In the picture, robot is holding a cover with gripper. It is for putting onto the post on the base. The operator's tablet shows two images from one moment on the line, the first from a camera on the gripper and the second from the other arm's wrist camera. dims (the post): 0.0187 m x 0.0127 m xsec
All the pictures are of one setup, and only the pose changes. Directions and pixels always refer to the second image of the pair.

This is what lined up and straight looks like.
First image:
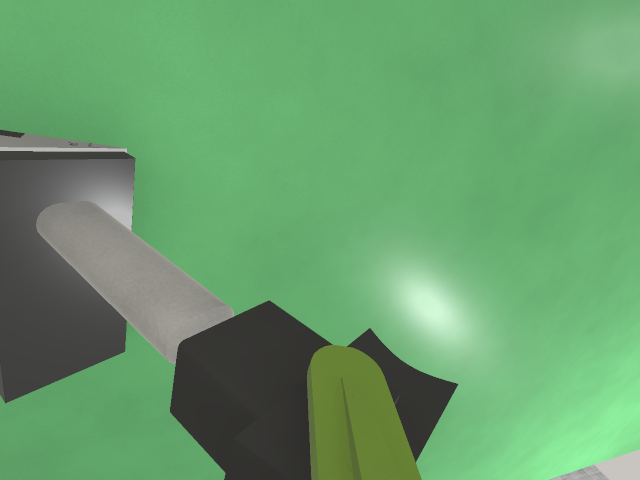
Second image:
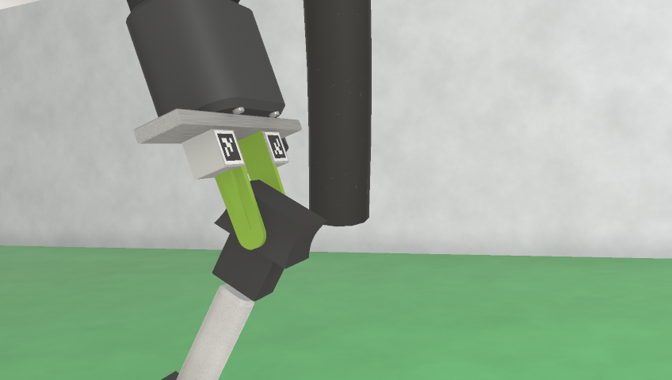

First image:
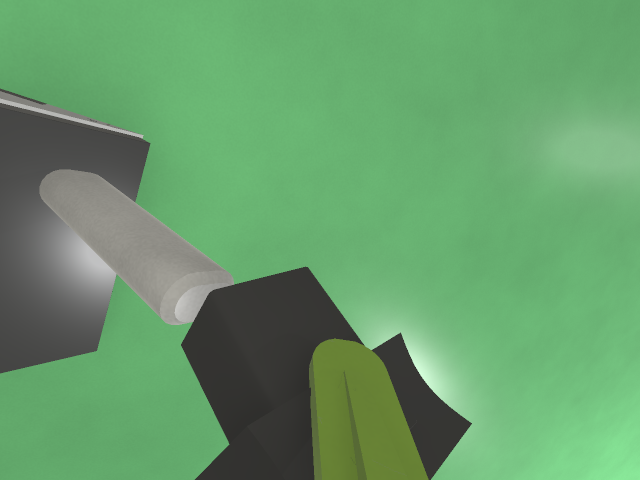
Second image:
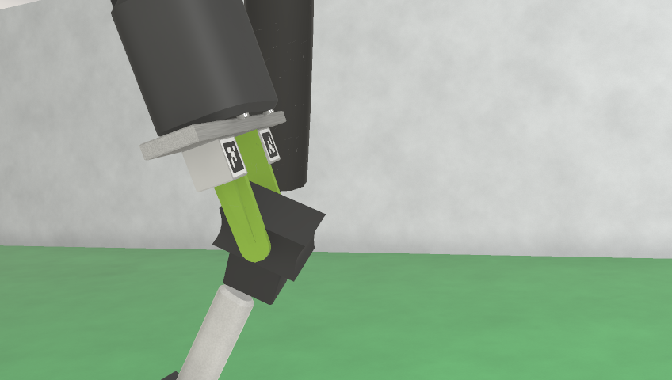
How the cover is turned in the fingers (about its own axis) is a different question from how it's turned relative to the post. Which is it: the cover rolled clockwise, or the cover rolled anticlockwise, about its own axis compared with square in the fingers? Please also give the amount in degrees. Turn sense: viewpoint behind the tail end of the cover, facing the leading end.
0.9° clockwise

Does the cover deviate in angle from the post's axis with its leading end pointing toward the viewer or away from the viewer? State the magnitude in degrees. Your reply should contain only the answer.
20.5° away
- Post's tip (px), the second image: x=238, y=292
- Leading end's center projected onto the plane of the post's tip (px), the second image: x=248, y=295

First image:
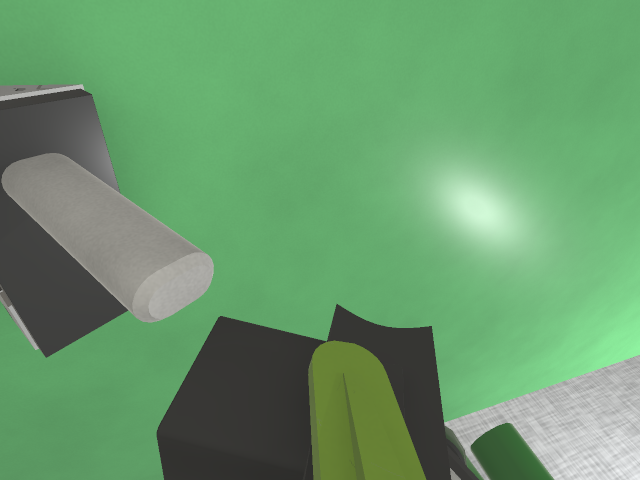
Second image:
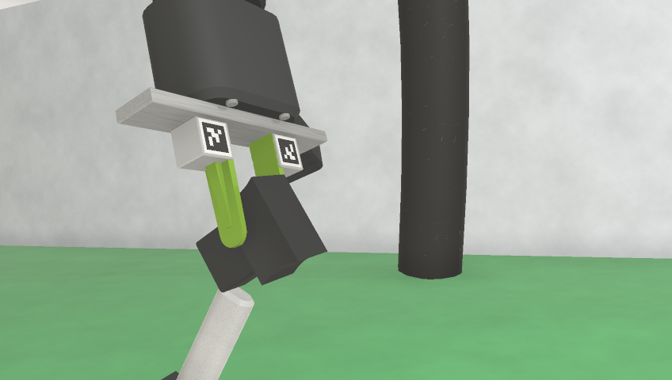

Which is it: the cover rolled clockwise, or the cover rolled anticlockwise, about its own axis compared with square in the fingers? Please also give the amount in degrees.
11.0° anticlockwise

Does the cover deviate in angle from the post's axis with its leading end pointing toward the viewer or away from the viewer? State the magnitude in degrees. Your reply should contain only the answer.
16.2° away
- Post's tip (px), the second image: x=238, y=292
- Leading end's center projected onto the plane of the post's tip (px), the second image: x=209, y=288
